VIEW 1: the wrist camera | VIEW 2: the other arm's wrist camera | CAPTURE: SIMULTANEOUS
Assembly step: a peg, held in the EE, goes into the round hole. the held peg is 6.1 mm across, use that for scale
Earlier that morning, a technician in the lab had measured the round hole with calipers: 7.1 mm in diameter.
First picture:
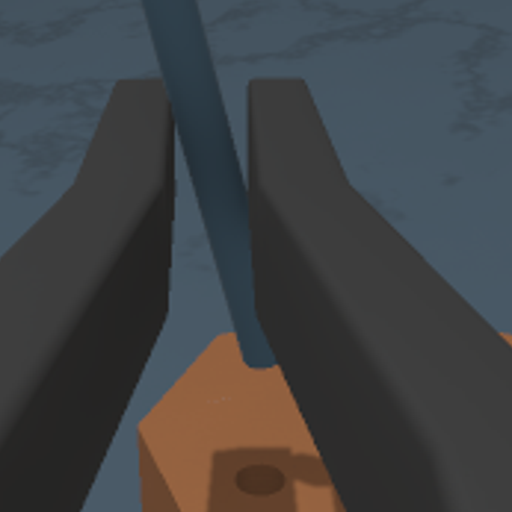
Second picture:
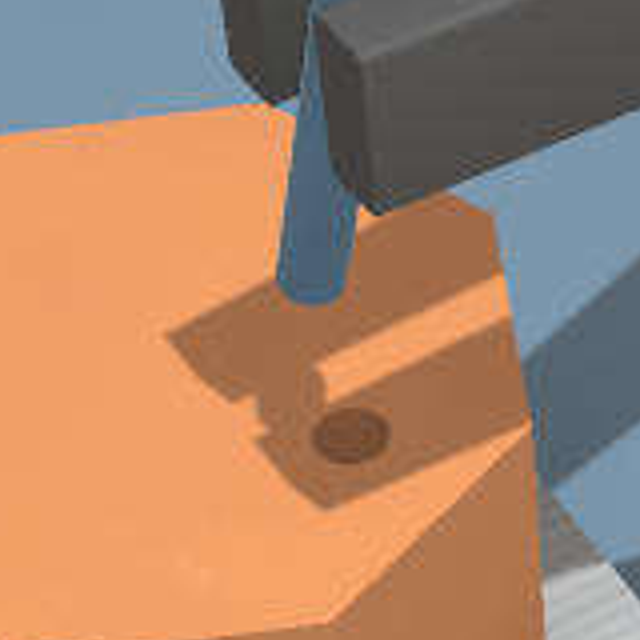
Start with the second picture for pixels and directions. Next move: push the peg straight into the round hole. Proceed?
Not yet. Swing the peg's back end 9.5° left and 10.3° away from the camera, pivoting on its tip. Move the peg 1.7 mm right. Then slide it straight in.
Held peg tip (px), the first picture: (265, 354)
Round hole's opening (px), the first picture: (260, 479)
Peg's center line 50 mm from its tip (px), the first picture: (169, 4)
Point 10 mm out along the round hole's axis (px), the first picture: (261, 423)
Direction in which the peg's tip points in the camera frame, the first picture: [0.23, 0.87, 0.44]
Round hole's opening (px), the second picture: (351, 436)
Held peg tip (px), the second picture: (311, 277)
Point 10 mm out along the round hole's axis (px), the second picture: (341, 356)
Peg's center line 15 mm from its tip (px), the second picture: (327, 164)
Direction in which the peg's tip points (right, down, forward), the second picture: [-0.14, 0.52, 0.84]
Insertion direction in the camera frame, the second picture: [0.05, 0.65, 0.75]
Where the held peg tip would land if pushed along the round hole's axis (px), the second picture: (332, 441)
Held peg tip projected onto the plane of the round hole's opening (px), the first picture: (262, 471)
